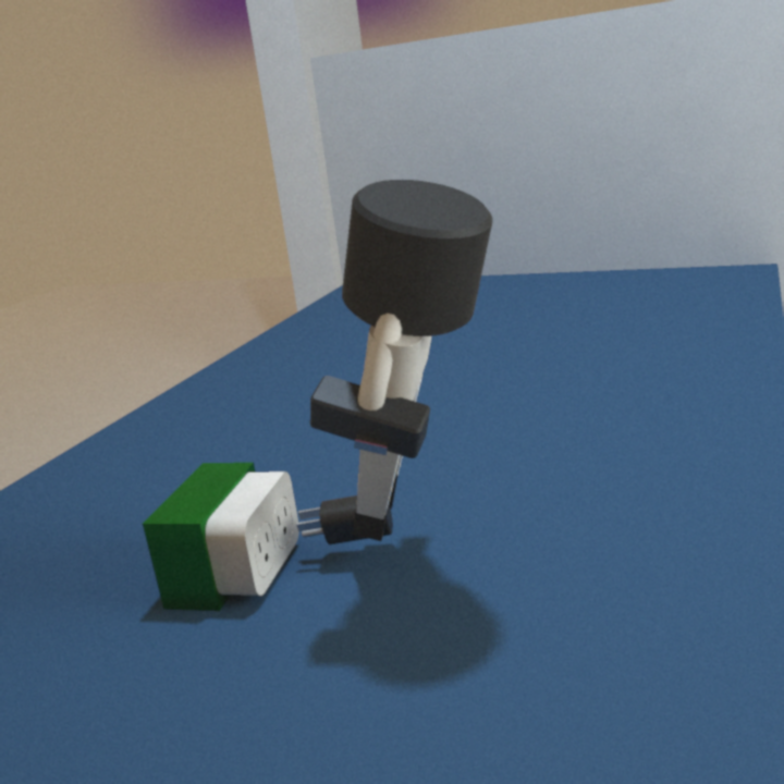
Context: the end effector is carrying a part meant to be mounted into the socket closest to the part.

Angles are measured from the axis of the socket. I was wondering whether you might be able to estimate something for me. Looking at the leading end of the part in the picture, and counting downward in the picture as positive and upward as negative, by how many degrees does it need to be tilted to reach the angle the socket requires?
-9°
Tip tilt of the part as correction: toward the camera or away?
As correction, the tip should be tilted 6° away from the camera.
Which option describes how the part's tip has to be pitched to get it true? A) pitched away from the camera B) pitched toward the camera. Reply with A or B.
A
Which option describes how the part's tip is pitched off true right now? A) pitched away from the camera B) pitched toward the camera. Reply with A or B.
B
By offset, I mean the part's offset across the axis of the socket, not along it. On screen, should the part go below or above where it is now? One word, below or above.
above
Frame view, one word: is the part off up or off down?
down
